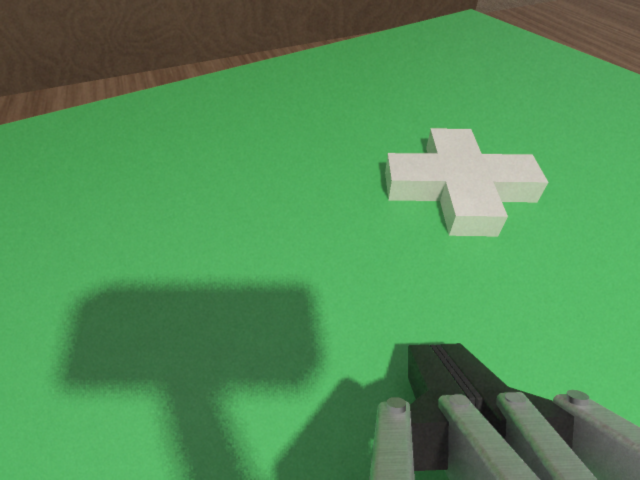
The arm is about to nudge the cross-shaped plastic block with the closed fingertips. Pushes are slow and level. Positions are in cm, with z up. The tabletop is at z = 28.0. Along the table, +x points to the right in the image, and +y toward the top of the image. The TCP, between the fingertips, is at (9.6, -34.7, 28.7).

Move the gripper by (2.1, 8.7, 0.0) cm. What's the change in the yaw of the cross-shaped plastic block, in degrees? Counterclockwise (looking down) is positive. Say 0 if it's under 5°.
0
